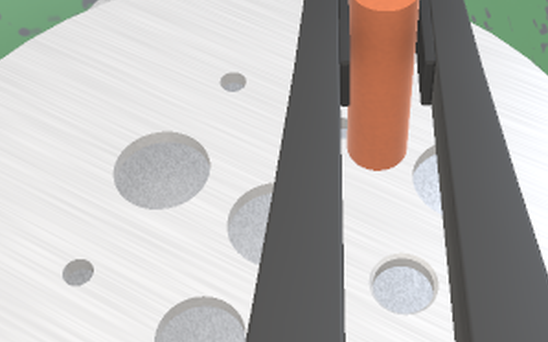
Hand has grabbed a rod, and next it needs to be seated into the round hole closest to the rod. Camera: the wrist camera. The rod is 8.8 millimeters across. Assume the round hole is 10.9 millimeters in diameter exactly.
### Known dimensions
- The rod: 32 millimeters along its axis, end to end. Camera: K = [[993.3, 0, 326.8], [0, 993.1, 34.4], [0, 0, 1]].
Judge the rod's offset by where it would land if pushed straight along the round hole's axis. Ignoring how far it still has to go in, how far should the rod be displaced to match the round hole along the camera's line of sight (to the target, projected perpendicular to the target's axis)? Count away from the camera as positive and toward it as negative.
+1.2 mm

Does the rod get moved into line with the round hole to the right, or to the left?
right
